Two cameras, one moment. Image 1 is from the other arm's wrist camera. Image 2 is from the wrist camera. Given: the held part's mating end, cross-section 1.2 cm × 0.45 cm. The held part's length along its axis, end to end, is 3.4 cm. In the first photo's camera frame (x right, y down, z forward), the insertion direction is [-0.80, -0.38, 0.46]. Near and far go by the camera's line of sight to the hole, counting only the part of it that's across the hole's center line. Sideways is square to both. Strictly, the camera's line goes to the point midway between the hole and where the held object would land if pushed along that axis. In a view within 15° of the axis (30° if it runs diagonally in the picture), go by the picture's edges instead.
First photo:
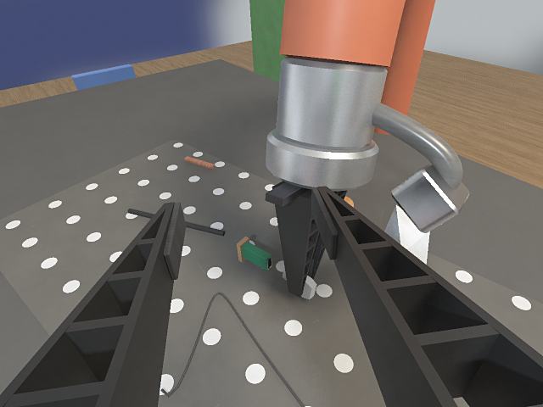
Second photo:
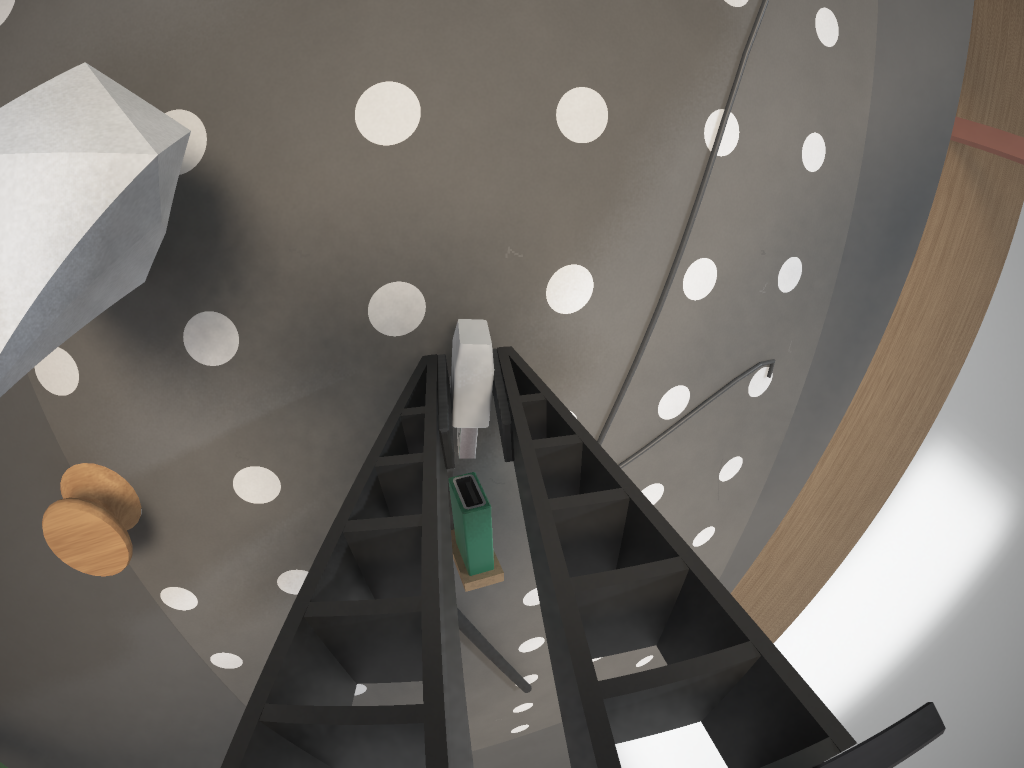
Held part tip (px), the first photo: (284, 271)
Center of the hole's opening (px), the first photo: (269, 263)
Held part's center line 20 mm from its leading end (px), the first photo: (300, 283)
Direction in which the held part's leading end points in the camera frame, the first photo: [-0.73, -0.44, 0.53]
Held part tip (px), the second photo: (465, 445)
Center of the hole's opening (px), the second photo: (468, 491)
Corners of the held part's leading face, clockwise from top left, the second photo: (456, 432), (472, 432), (475, 459), (458, 459)
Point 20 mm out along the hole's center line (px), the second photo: (464, 438)
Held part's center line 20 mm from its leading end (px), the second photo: (470, 382)
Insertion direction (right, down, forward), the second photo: [0.00, 0.84, 0.54]
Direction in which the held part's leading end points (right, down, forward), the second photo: [-0.11, 0.86, 0.49]
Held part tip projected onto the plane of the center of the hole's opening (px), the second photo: (469, 491)
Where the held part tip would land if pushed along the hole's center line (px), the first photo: (269, 263)

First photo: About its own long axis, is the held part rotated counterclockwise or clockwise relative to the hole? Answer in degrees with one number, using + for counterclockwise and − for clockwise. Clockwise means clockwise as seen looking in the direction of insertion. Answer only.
-13.0

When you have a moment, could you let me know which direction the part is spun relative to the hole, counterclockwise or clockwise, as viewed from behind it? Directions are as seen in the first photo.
Clockwise

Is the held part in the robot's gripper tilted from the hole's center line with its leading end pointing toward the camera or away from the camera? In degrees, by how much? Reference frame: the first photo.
3.6 deg away

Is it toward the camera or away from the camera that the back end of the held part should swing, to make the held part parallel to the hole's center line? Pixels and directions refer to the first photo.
Away

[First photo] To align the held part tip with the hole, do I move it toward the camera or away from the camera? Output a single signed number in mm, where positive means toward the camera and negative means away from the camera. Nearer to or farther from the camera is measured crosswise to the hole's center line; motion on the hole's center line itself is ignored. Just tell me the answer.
-0.1

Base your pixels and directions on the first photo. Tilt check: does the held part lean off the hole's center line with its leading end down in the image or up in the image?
Up

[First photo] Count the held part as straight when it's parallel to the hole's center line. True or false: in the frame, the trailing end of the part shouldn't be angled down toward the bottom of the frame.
True
